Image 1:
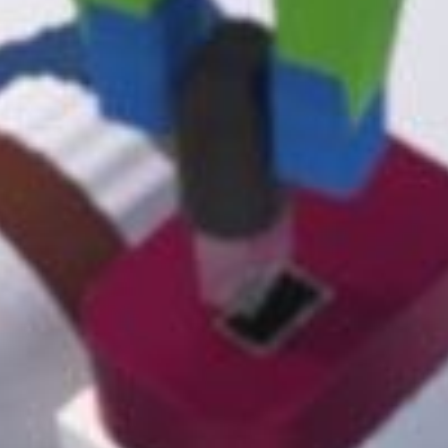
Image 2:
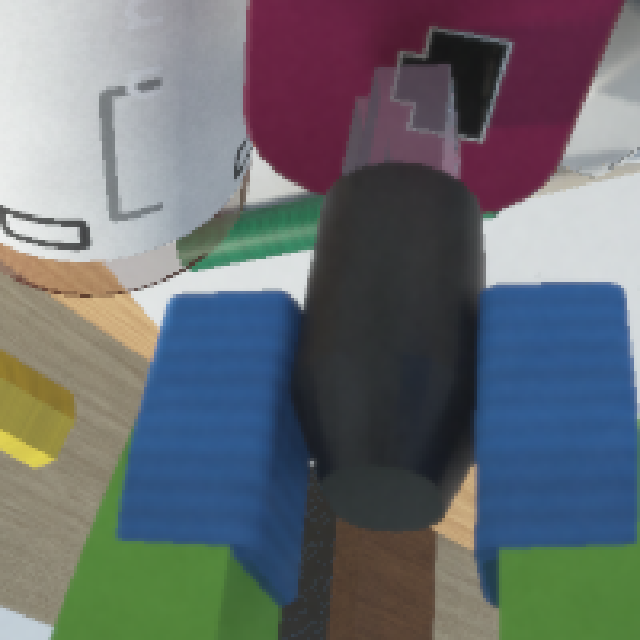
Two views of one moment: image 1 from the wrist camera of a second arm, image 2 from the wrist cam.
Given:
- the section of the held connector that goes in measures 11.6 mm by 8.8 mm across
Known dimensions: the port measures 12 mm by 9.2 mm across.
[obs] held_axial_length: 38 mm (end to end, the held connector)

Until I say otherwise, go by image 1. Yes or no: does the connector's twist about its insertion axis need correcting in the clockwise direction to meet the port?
Yes
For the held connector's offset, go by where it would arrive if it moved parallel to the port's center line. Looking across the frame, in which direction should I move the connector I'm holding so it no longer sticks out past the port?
To the right.
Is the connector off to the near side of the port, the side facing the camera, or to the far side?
far
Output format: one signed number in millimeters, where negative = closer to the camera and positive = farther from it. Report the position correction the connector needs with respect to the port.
-1.7
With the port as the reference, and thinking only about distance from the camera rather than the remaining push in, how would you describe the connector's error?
Further from the camera than the target
